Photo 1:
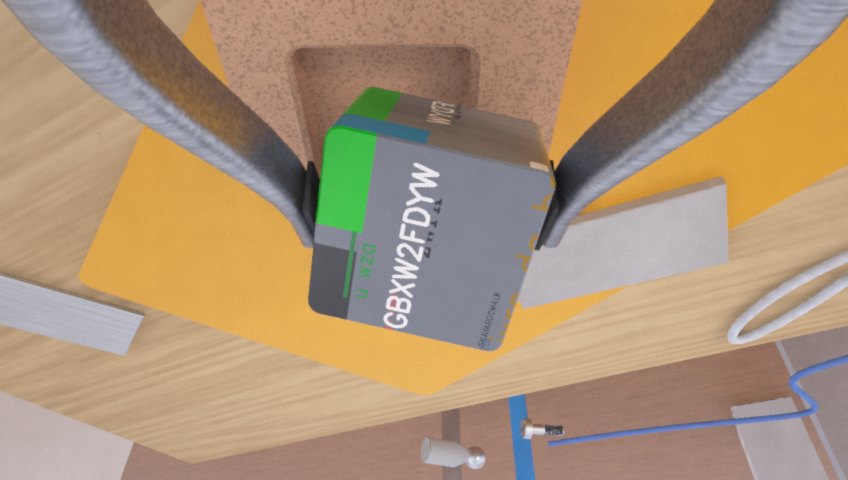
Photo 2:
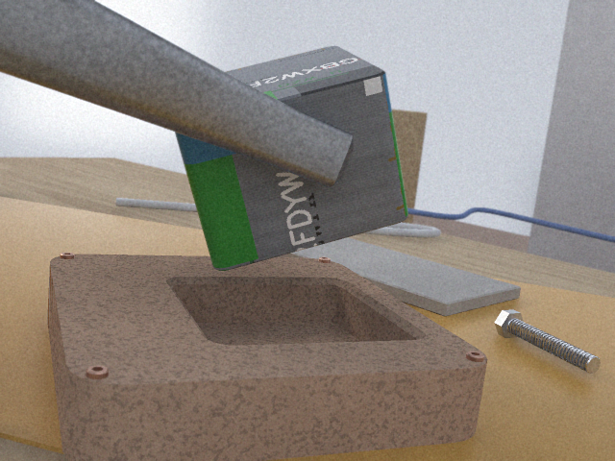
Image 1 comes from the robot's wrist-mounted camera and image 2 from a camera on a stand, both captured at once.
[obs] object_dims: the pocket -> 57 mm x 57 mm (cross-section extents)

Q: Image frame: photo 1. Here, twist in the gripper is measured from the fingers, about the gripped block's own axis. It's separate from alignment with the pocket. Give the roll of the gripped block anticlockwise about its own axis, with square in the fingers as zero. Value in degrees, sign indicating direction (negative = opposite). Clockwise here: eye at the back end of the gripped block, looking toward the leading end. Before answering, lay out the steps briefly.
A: Across its leading end, its midline runs from (353, 169) to (517, 205)
Square in the fingers, that would run from (352, 184) to (520, 190)
So it's rolled about 11° clockwise
=> -11
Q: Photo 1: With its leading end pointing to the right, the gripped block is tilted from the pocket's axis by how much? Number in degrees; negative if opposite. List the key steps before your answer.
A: Leading end at (435, 187)
30 mm back along its center line: (425, 229)
If it were straight, that would be at (436, 260)
The difference has a component of 12.7 px to the left
At about 3.55 px/mm, that's 12.7 / 3.55 = 3.6 mm
Its back end leans asin(3.6 / 30) = 7° that way, so its leading end points to the right
=> 7
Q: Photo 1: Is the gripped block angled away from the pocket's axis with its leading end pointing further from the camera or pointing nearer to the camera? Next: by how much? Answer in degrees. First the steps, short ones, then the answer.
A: If it were straight, the gripped block would be seen about 44° from end-on
It's seen about 23° from end-on
Its back end leans 44 - 23 = 21° nearer to the camera, so its leading end points further from the camera
=> 21° further
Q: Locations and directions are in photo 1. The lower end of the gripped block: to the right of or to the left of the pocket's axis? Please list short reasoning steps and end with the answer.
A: Leading end at (435, 187), pocket at (387, 126)
Gap along the axis ≈ 24.2 mm
Pushed straight in, it lands at (434, 139)
Its miss has a component of 48.0 px to the right
Scale that way ≈ 2.87 px/mm
Offset = 48.0 / 2.87 = 16.7 mm
=> right
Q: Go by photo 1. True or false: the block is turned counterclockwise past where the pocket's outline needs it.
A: False
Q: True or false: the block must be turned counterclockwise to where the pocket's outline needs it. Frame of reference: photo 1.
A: True
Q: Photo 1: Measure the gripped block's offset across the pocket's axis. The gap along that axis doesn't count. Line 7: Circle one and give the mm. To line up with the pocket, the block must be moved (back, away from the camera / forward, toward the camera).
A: Forward, toward the camera, 4.9 mm
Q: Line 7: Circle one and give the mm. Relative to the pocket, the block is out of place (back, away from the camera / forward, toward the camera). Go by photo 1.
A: Back, away from the camera, 4.9 mm
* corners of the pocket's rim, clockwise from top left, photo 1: (288, 51), (475, 50), (465, 185), (318, 186)
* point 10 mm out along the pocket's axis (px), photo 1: (385, 145)
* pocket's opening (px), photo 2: (288, 305)
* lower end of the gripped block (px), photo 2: (296, 212)
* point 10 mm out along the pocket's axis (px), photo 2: (291, 271)
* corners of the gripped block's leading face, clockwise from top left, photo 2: (202, 206), (357, 165), (410, 220), (216, 273)
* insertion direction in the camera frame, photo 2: [-0.11, 0.98, 0.18]
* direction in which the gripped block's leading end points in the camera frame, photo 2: [0.20, 0.90, 0.40]
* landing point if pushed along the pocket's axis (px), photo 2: (287, 289)
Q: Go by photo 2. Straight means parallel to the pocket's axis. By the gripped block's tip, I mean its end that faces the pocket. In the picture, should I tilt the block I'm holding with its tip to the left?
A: Yes
